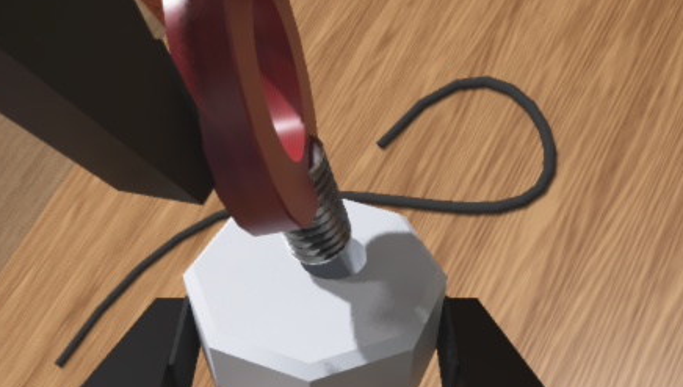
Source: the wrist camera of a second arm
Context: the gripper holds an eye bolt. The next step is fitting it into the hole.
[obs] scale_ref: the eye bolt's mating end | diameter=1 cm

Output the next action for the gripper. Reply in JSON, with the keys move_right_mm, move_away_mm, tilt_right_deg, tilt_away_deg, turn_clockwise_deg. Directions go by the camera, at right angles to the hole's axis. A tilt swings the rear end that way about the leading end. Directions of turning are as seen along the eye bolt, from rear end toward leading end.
{"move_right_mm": 1.8, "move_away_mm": 2.5, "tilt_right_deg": 14, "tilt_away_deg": 8, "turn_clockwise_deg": 0}
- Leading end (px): (320, 239)
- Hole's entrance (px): (332, 255)
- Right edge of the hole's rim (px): (366, 255)
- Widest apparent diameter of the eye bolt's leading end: 66 px
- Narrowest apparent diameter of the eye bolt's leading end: 48 px
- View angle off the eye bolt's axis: 43 deg
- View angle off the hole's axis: 48 deg
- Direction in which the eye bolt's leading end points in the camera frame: [0.24, 0.50, 0.83]
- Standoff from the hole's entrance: 0.006 m
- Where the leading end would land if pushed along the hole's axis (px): (321, 267)
